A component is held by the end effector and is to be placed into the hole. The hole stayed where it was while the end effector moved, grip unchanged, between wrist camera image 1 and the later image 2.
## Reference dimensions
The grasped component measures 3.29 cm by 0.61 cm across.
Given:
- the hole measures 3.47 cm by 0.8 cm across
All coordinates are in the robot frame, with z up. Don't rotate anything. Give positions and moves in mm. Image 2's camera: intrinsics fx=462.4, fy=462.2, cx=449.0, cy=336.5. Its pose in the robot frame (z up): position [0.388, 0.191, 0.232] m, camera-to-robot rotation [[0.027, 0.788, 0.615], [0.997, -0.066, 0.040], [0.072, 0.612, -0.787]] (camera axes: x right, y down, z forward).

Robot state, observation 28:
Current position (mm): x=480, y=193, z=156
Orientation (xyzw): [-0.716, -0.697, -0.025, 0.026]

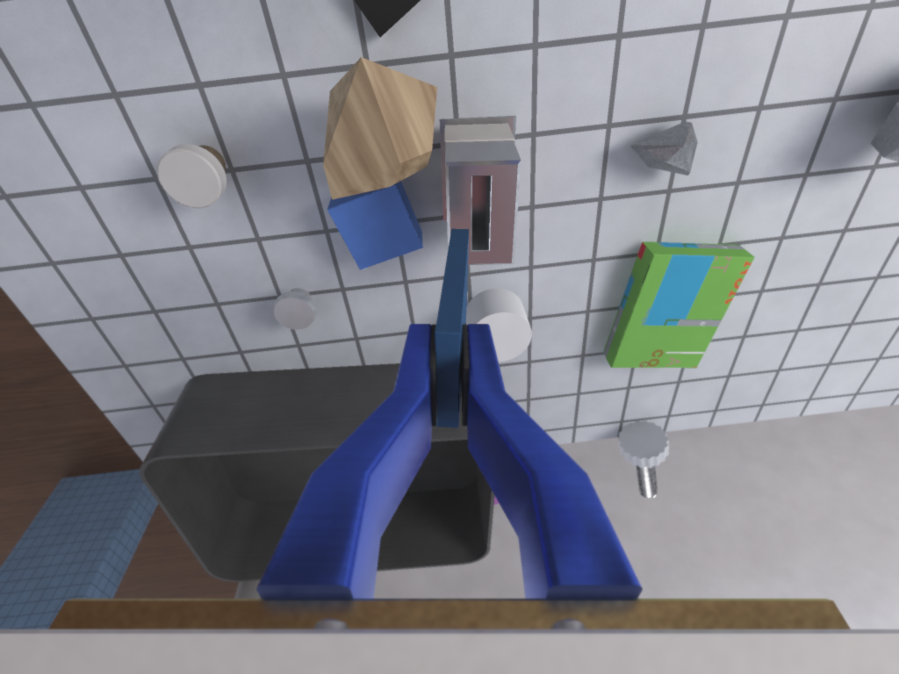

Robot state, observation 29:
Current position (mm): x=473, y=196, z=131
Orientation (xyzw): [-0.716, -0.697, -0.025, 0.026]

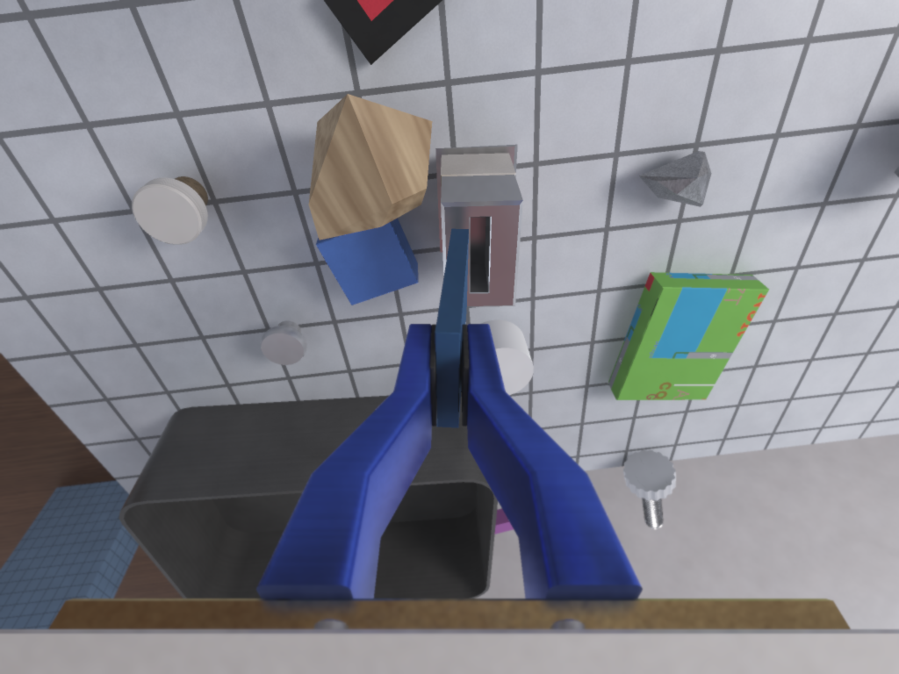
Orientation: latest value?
[-0.716, -0.697, -0.025, 0.026]
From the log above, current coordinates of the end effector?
x=473, y=196, z=131
